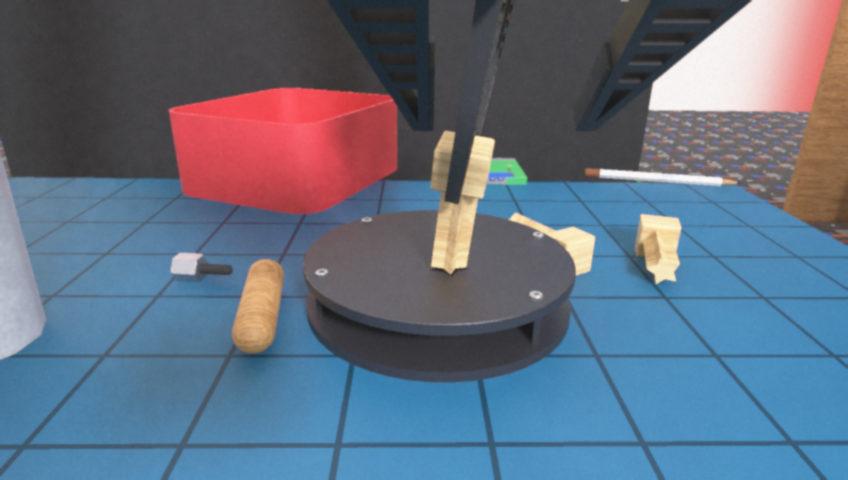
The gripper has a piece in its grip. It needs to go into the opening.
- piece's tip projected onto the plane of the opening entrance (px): (447, 268)

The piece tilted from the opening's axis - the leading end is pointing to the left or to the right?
left

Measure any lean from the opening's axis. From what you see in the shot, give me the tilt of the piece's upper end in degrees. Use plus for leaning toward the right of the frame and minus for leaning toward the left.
5.6°

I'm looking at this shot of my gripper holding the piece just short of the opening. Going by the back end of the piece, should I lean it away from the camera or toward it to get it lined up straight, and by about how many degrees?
Away from the camera, 9.2°
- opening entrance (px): (448, 266)
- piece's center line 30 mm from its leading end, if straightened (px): (449, 208)

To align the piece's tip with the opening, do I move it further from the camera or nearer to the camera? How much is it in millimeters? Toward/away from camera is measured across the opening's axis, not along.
further, 1 mm
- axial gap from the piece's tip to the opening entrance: 3 mm
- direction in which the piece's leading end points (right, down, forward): [-0.10, 0.84, 0.54]
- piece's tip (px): (447, 263)
